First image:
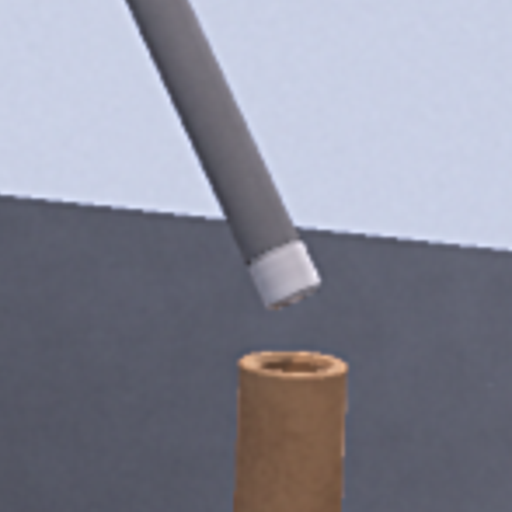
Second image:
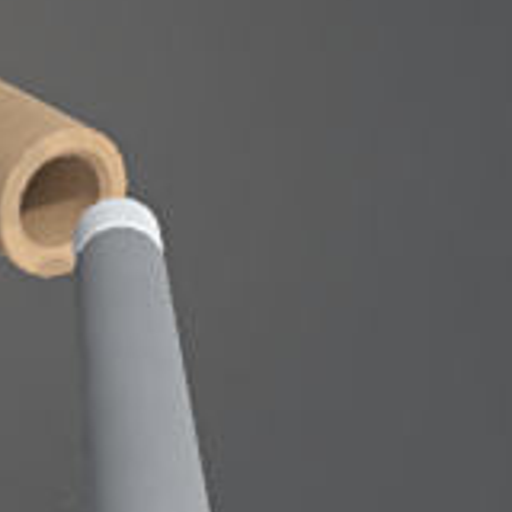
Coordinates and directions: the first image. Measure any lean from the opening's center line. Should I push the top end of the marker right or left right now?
Right
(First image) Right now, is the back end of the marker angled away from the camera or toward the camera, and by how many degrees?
Away from the camera, 16 degrees
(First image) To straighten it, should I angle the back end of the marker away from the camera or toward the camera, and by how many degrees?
Toward the camera, 16 degrees
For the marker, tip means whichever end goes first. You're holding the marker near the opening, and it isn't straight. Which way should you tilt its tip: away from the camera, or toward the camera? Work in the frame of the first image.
away
